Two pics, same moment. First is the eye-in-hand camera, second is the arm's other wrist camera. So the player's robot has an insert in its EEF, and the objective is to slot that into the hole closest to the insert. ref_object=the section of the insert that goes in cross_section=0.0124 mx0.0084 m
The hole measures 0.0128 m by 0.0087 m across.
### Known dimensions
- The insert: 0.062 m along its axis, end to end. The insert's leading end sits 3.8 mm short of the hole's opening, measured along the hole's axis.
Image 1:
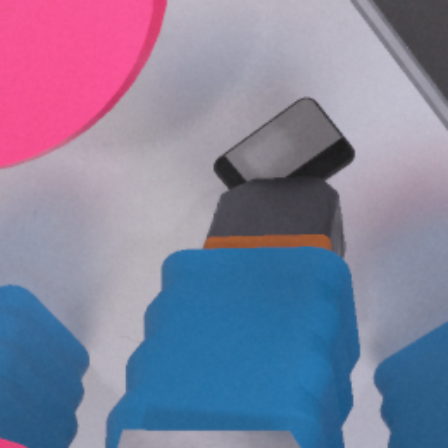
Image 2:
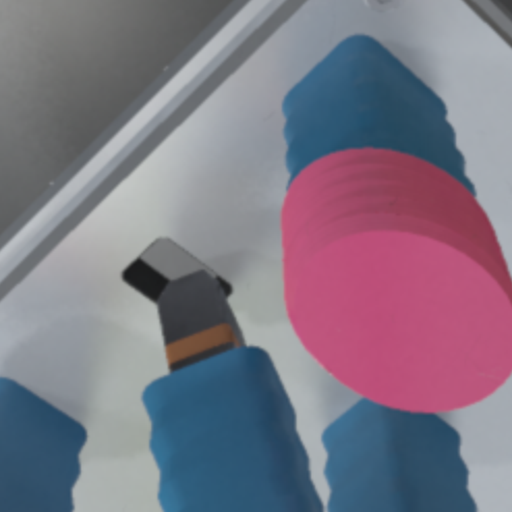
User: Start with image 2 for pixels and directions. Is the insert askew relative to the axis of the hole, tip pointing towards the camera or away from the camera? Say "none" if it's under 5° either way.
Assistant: Towards

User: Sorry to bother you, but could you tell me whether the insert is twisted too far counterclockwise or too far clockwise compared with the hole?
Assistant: Clockwise

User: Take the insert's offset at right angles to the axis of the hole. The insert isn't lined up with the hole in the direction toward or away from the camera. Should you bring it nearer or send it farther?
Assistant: Farther

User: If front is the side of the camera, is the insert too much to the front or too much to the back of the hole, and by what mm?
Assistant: Too much to the front, 1.1 mm.

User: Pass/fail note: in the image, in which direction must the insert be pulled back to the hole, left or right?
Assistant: Left

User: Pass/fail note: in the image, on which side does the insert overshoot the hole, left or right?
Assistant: Right

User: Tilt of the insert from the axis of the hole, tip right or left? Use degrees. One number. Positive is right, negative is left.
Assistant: -12.7

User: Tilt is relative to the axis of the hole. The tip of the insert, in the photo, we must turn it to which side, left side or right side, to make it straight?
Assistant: right

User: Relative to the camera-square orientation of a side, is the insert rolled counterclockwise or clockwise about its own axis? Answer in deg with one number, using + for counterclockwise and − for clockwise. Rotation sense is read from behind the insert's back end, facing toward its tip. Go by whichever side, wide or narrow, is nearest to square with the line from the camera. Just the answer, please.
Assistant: 9.3
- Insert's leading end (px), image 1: (288, 197)
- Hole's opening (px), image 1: (283, 160)
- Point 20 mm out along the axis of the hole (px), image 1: (294, 245)
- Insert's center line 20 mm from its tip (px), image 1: (258, 319)
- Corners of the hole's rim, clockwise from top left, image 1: (212, 165), (308, 96), (356, 156), (260, 221)
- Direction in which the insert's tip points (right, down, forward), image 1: [0.25, -0.62, 0.74]
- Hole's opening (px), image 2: (177, 282)
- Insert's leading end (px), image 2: (194, 294)
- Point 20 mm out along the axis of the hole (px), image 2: (167, 382)
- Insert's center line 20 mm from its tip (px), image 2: (223, 414)
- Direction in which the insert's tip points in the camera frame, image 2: [-0.25, -0.57, 0.78]
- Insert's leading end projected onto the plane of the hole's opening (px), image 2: (196, 277)
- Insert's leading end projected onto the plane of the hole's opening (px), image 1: (286, 183)
